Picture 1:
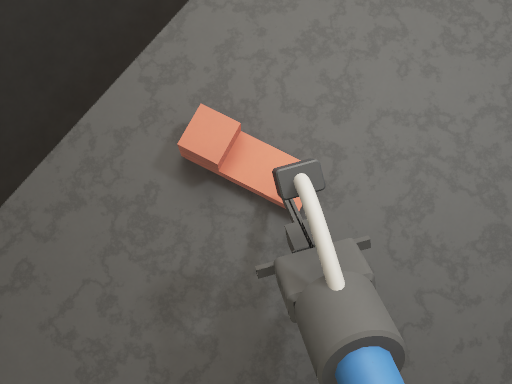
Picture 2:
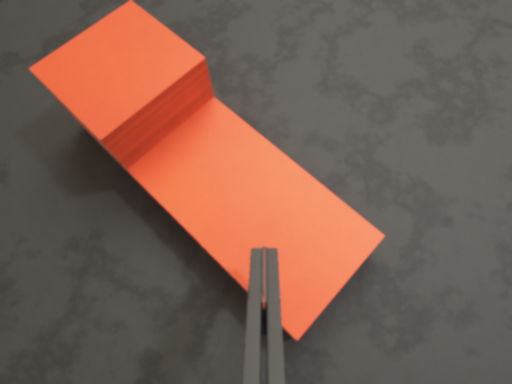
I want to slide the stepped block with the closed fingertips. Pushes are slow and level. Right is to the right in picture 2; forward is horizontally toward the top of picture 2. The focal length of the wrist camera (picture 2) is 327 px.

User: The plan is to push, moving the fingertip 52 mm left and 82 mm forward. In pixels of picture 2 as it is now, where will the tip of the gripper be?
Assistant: (143, 72)

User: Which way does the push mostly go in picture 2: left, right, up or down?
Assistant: up

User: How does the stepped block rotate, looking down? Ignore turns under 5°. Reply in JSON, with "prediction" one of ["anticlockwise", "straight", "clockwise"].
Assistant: {"prediction": "straight"}

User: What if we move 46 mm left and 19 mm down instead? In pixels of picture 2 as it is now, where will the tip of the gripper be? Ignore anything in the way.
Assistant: (149, 269)

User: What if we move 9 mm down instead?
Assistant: (264, 265)
